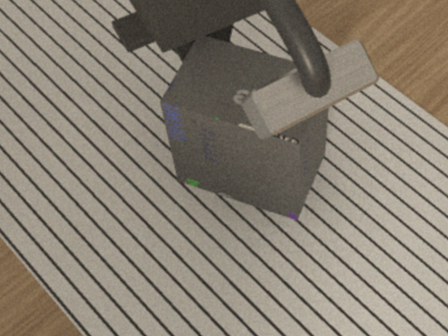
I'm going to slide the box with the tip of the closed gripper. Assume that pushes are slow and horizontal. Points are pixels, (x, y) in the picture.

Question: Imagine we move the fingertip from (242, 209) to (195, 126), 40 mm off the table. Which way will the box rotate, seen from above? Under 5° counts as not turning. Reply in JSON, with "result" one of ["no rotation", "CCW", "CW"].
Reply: {"result": "CW"}
